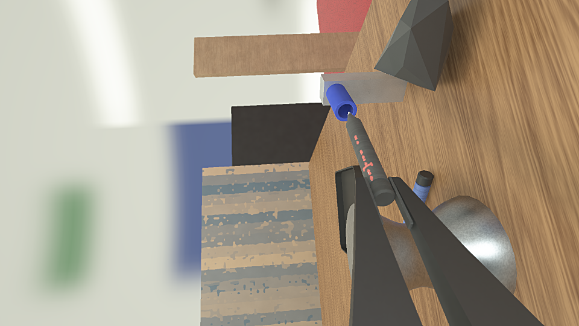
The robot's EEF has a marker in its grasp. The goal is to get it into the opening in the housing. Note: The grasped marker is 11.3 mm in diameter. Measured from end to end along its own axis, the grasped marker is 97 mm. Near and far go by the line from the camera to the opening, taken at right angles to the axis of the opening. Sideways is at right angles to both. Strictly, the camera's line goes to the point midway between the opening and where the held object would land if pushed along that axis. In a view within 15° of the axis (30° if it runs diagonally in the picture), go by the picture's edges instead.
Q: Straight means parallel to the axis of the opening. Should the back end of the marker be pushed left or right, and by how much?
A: Right, 3°
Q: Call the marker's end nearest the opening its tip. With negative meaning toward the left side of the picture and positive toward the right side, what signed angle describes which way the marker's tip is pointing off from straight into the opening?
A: +3°
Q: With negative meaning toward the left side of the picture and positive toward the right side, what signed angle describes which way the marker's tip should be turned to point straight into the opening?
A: -3°
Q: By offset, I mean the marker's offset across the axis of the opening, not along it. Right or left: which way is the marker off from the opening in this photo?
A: It's off to the right.
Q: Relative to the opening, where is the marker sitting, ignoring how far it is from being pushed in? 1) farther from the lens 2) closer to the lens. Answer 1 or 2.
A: 2
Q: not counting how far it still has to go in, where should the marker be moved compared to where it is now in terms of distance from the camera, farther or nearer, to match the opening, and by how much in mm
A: farther, 3 mm
